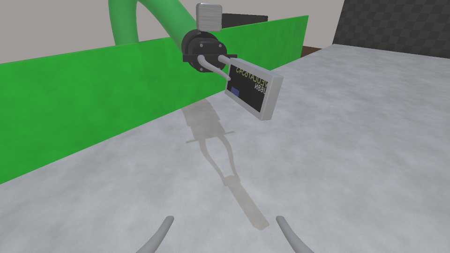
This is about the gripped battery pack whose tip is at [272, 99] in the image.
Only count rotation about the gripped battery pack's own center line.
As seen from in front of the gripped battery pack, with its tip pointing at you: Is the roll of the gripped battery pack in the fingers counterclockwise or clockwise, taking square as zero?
Clockwise
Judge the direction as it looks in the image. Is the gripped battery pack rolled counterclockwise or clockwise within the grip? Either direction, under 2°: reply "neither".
Clockwise
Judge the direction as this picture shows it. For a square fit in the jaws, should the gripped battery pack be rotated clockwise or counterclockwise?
Counterclockwise
